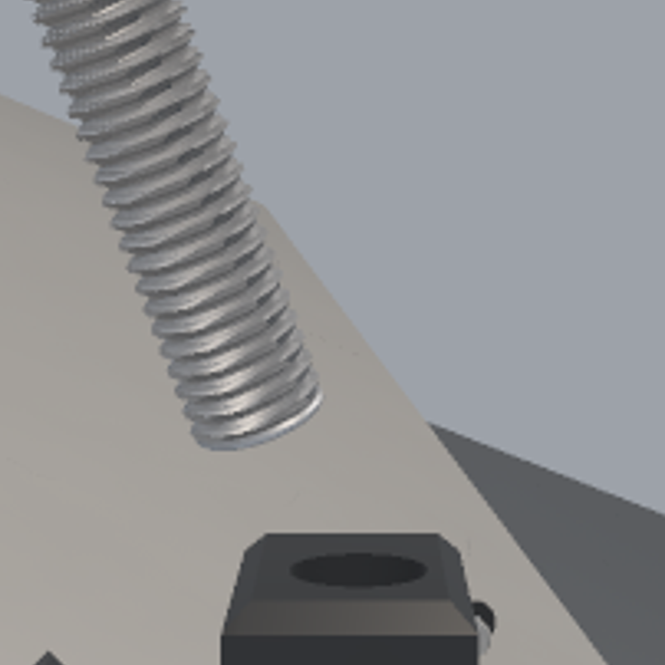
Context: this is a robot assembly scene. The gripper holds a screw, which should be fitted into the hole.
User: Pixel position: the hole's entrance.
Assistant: (358, 569)
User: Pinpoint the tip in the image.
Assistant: (260, 419)
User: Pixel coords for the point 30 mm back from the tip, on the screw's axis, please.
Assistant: (136, 86)
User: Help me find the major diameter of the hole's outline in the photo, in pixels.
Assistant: 139 px
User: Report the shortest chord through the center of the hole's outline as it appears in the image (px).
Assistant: 34 px
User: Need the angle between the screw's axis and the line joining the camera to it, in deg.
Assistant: 69.4 degrees
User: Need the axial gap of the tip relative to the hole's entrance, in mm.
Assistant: 14.4 mm
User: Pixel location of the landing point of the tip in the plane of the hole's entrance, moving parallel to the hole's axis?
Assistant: (261, 585)
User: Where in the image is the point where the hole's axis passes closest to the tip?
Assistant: (358, 409)
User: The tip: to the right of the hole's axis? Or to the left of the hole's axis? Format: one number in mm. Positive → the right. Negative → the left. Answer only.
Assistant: -8.4
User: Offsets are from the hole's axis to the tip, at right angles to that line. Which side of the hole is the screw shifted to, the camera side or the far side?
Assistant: The camera side, 5.4 mm.
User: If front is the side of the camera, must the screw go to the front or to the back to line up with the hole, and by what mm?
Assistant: To the back, 5.4 mm.
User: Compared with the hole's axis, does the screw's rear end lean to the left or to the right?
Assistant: Left
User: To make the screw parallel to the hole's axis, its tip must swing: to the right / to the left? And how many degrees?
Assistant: Left, 18.3 degrees
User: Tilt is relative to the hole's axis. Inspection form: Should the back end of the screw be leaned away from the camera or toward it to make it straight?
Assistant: The back end should be leaned 13.3° away from the camera.
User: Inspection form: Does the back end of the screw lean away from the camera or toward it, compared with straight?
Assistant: The back end leans 13.3° toward the camera.
